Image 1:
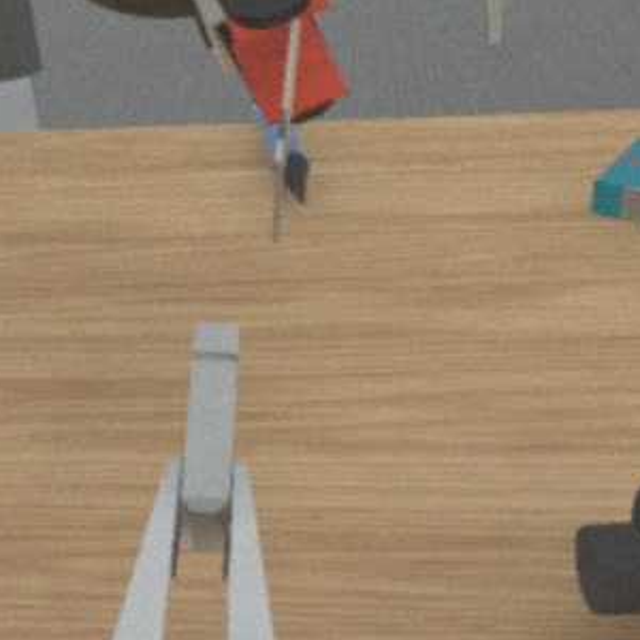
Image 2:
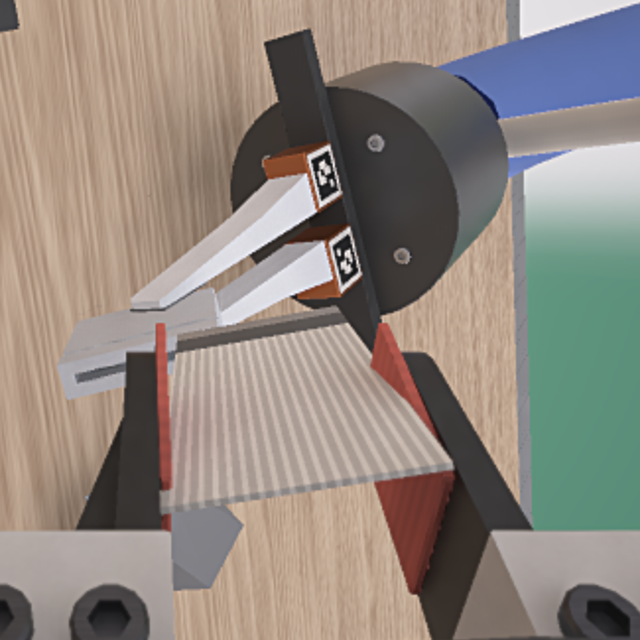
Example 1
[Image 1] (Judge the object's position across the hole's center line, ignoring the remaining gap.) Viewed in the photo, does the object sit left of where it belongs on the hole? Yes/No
No
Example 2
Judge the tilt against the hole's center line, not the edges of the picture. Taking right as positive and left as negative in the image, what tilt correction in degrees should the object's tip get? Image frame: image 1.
3°
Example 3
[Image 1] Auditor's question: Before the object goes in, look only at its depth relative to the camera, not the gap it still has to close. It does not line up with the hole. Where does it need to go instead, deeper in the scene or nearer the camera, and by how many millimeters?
Deeper in the scene, 22.2 mm
